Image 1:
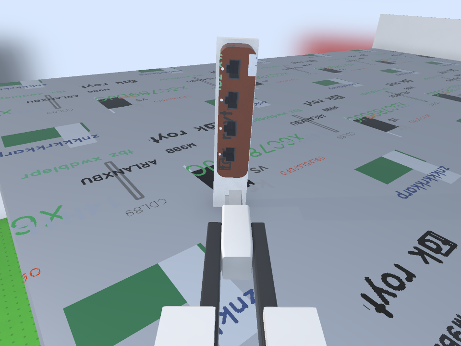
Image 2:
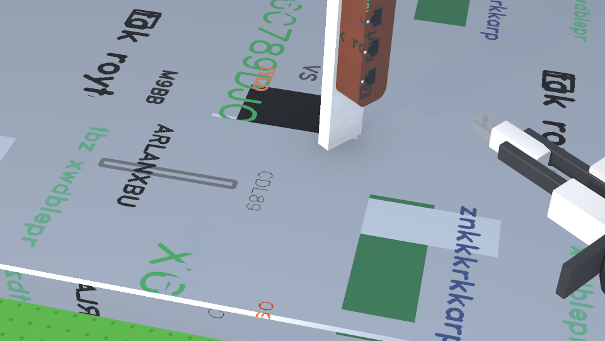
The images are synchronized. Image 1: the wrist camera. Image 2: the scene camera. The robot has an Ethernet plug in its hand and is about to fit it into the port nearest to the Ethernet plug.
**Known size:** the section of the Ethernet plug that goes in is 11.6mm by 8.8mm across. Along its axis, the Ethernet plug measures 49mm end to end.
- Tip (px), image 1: (235, 198)
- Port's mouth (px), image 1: (231, 128)
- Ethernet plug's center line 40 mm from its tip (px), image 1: (236, 252)
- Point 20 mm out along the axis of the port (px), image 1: (232, 138)
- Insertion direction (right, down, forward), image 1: [-0.02, -0.49, 0.87]
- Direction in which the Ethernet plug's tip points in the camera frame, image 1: [0.00, -0.49, 0.87]
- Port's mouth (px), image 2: (374, 47)
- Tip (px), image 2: (478, 121)
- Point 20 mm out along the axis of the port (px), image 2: (396, 61)
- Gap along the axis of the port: 89.0 mm
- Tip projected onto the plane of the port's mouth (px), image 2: (374, 54)
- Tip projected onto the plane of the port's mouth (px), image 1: (231, 135)

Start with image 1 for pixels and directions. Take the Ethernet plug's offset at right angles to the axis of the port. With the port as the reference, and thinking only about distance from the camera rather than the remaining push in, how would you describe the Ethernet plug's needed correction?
Closer to the camera

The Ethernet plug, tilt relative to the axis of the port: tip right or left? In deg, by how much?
Right, 1°
